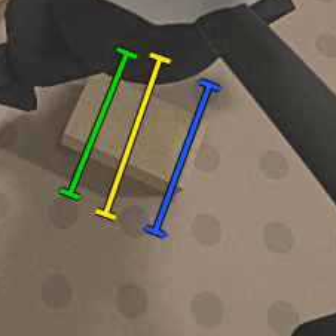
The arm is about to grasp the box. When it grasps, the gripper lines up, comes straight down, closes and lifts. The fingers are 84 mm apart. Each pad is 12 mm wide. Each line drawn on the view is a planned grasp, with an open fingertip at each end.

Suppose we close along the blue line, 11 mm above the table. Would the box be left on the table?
No
